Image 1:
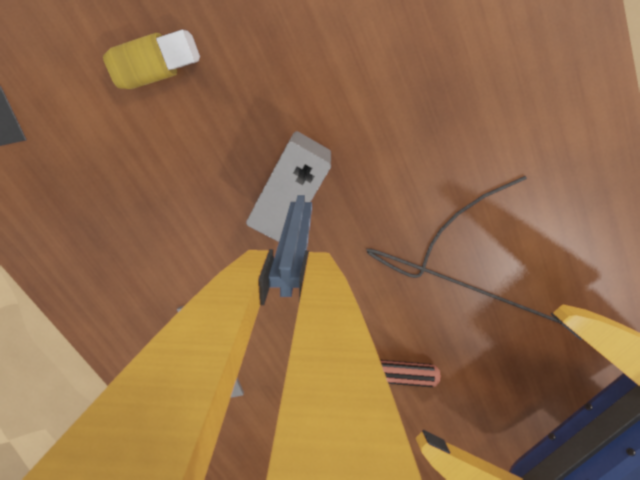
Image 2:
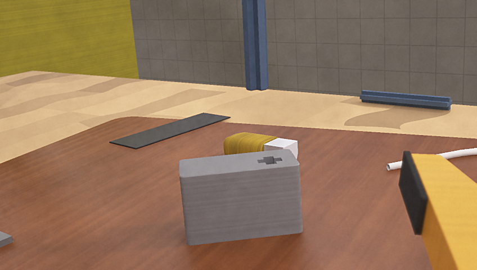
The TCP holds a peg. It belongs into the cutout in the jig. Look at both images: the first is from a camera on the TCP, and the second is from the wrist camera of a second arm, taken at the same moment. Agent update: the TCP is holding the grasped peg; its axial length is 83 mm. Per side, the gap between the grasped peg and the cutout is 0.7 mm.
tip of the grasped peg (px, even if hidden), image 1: (301, 205)
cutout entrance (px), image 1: (303, 174)
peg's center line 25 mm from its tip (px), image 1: (297, 221)
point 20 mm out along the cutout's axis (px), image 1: (301, 184)
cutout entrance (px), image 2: (269, 160)
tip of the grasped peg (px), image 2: (257, 89)
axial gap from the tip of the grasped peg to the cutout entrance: 38 mm
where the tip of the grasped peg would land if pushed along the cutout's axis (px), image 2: (262, 163)
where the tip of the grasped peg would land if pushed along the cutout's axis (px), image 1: (306, 184)
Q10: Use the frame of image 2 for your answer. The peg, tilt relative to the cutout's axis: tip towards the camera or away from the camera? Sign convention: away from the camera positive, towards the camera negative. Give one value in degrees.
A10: 0
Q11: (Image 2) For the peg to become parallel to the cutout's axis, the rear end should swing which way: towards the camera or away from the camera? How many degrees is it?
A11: 0°
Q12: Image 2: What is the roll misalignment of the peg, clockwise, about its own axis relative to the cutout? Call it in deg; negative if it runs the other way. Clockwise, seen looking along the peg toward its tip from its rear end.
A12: -29
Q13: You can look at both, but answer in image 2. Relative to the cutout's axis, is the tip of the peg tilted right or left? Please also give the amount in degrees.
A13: 1° left
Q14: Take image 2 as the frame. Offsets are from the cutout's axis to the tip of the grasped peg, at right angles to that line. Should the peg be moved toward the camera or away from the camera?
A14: away from the camera
